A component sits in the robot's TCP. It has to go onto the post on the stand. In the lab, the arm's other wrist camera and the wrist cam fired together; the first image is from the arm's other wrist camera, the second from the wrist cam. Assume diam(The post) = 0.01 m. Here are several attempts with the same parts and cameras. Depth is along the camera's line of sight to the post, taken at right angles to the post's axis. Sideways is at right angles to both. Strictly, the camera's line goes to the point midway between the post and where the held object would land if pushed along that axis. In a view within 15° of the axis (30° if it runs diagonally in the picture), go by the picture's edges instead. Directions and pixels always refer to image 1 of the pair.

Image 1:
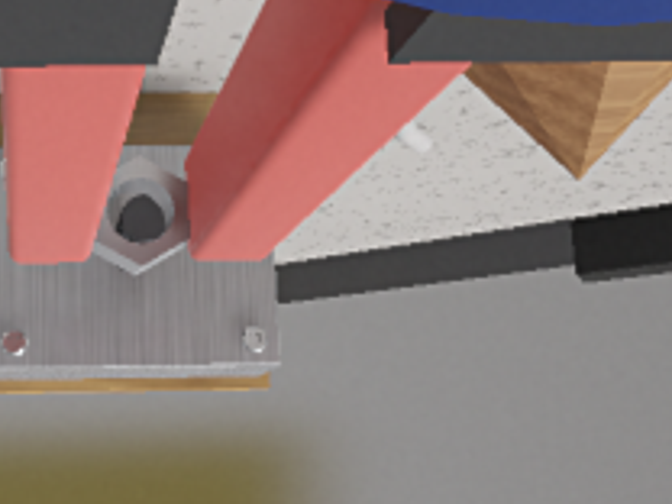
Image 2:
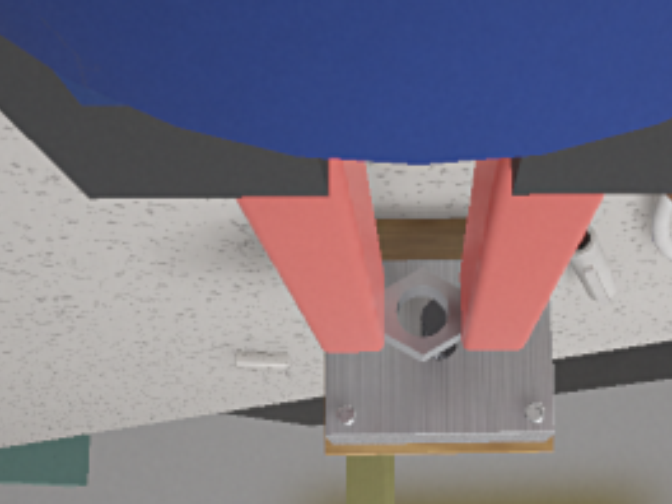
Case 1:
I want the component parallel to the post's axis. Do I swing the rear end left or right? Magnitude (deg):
2.3° left
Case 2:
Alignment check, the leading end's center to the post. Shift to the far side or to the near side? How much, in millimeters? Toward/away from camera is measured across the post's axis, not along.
7 mm to the far side

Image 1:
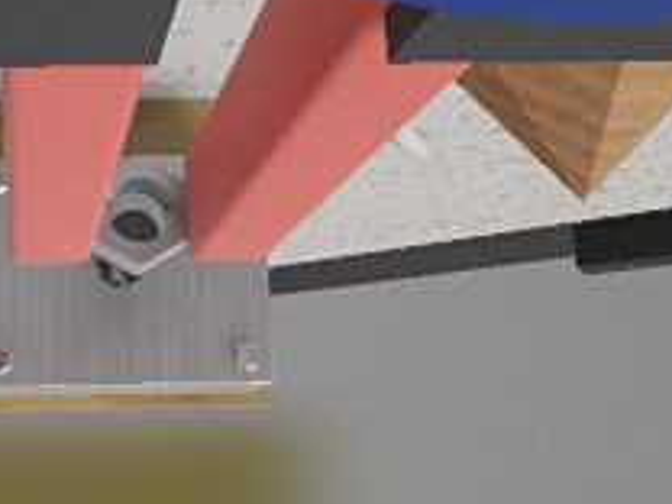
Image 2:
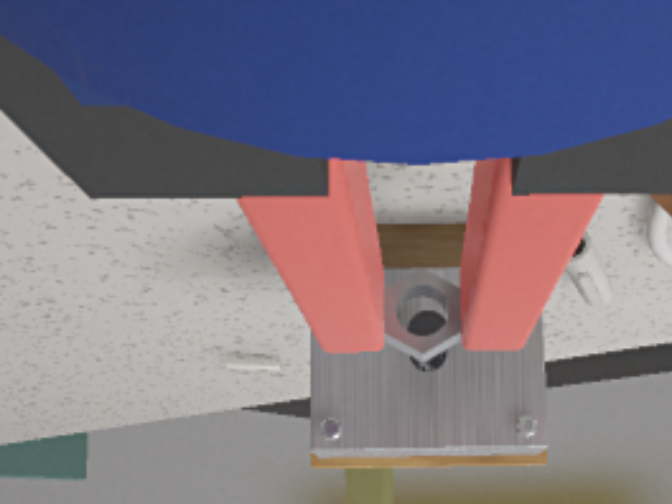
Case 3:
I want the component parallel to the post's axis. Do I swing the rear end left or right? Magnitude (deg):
0.0°
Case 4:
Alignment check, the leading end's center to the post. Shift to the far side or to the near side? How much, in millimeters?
1 mm to the far side

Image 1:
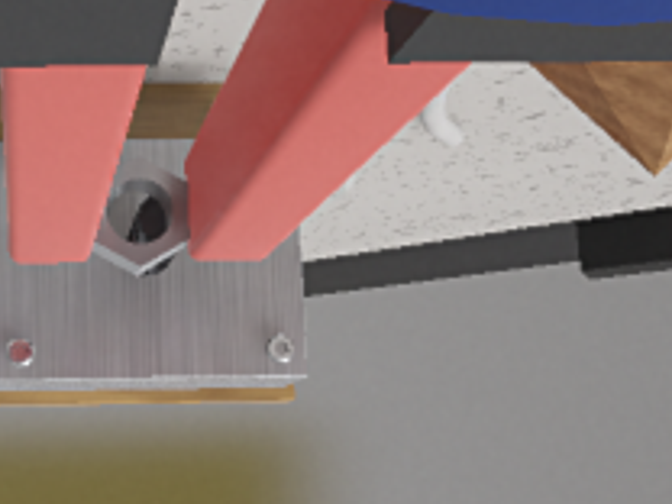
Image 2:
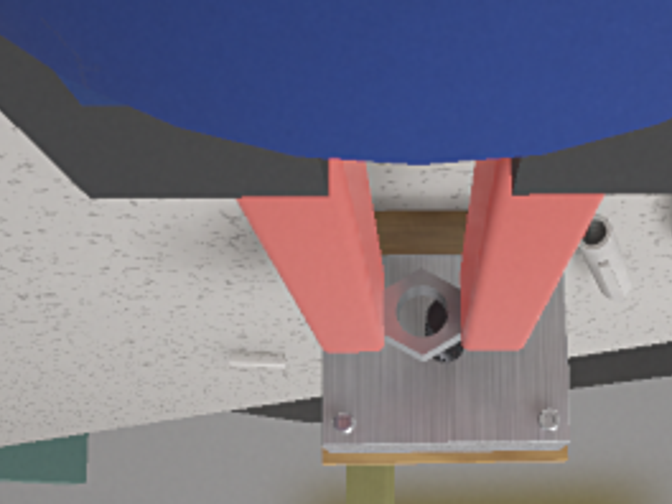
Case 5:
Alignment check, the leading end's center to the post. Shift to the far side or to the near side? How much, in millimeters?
4 mm to the far side
